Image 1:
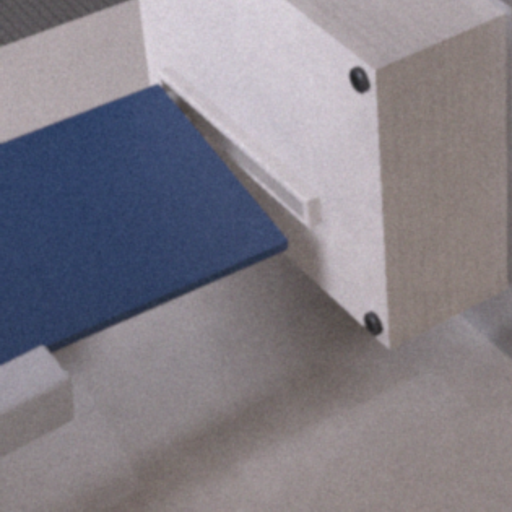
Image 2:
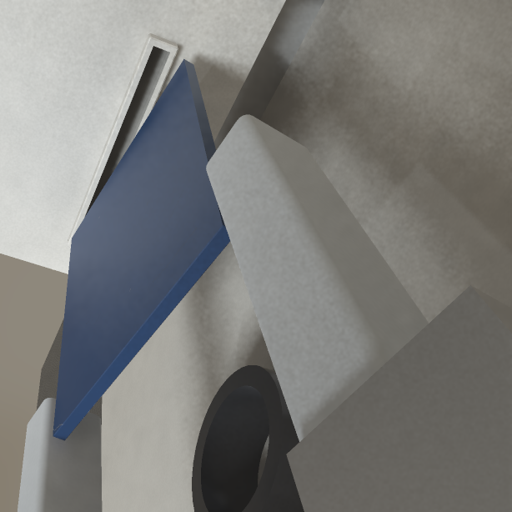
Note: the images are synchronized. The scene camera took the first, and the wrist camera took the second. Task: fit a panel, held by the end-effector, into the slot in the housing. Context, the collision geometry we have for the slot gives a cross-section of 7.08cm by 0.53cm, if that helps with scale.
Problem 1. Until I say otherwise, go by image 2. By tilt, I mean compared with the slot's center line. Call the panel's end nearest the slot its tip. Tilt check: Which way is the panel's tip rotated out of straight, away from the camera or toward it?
The tip is rotated 2° toward the camera.

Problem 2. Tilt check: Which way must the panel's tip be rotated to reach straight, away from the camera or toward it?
The tip must be rotated 2° away from the camera.

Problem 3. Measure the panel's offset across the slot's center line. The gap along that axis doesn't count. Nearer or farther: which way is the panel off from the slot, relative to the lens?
Nearer

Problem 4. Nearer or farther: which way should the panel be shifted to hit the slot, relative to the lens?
Farther

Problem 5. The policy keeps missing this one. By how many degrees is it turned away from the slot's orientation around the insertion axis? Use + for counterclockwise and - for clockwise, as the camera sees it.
-9°

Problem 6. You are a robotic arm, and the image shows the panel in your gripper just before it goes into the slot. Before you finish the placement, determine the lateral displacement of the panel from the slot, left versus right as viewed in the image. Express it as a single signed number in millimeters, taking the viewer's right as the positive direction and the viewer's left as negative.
+3 mm

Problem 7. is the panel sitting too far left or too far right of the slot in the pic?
too far right

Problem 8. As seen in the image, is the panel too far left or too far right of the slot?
Too far right
